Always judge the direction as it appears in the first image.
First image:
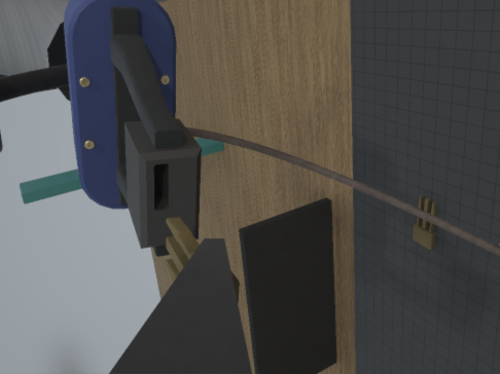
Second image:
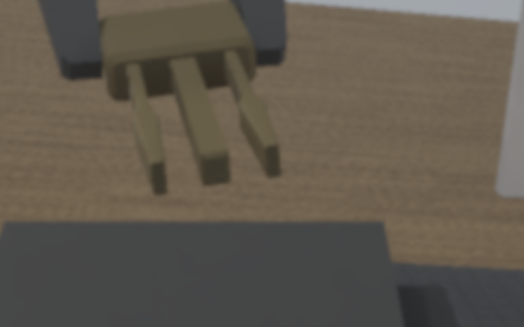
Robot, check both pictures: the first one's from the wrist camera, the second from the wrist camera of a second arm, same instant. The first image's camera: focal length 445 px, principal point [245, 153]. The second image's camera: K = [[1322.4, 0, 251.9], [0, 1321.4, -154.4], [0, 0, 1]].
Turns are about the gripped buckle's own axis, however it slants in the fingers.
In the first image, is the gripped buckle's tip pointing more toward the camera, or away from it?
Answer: Away

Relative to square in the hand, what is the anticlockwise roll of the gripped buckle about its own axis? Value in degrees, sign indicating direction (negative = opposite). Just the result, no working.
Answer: -4
